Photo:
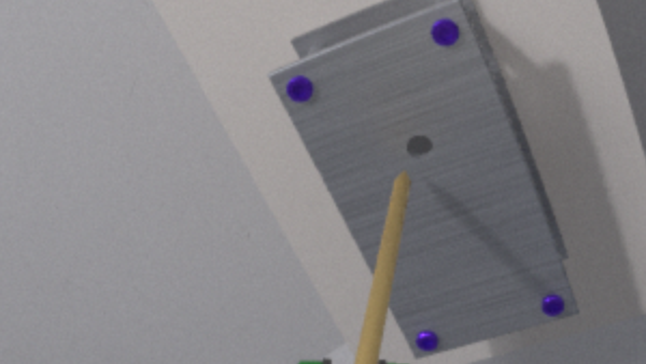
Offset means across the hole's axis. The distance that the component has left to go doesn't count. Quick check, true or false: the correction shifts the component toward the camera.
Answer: True
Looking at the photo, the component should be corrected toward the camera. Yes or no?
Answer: Yes
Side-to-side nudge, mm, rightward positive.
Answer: 2.5 mm
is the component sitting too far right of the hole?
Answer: no
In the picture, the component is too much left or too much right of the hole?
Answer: Too much left
